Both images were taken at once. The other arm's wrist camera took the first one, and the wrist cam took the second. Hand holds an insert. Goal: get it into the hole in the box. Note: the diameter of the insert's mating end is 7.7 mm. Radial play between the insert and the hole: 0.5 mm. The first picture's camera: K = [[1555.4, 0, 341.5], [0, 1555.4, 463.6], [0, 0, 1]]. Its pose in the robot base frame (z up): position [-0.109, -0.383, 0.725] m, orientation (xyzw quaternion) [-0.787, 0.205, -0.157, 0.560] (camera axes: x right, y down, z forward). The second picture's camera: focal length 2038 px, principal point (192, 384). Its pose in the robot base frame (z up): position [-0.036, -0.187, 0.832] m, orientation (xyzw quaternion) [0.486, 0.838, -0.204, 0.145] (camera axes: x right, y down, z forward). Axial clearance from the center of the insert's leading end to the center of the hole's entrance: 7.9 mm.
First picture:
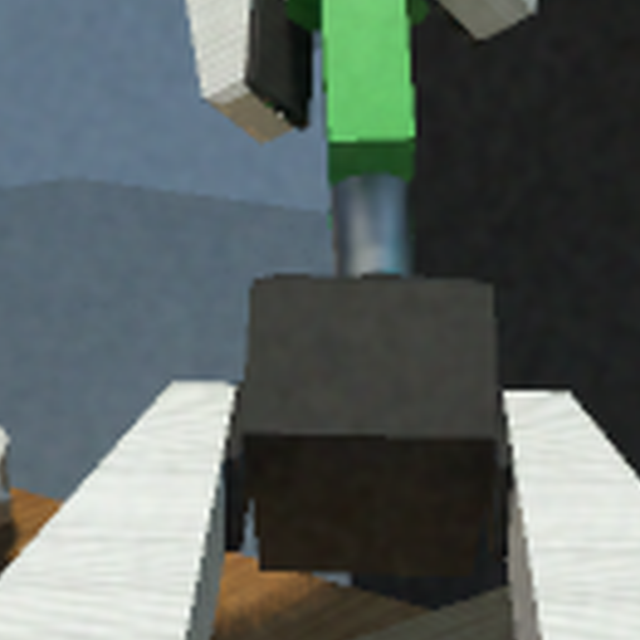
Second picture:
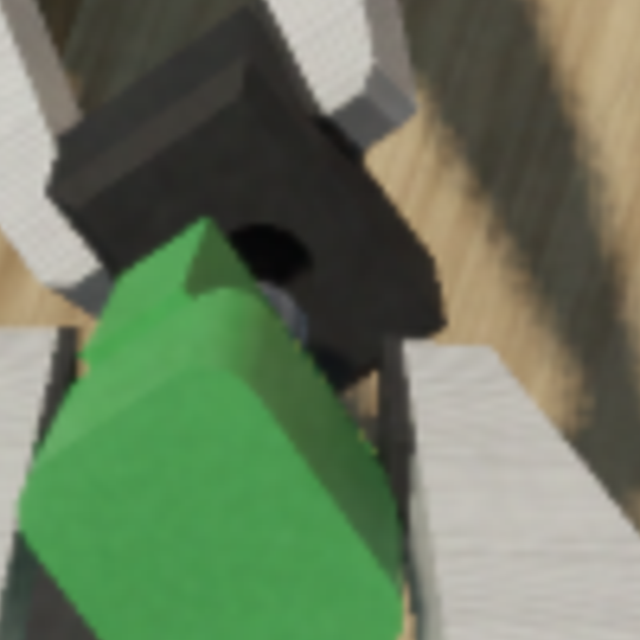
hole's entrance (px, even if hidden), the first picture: (364, 355)
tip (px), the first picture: (376, 287)
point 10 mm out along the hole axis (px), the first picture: (366, 263)
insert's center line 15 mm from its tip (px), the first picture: (367, 143)
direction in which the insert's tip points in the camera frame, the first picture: [0.05, 0.96, -0.27]
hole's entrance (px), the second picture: (260, 274)
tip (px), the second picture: (256, 331)
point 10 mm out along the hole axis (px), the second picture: (259, 327)
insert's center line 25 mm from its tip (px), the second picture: (238, 423)
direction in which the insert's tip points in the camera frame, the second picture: [0.08, -0.26, 0.96]
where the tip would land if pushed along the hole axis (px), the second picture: (256, 289)
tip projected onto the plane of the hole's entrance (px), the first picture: (374, 360)
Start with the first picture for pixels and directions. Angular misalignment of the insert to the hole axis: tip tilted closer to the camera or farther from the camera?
farther
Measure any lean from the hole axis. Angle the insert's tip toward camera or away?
toward
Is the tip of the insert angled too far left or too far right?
Too far right
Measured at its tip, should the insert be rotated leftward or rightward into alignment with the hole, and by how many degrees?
Leftward, 4.5°
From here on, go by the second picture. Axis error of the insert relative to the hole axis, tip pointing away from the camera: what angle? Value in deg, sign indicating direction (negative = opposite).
11.4
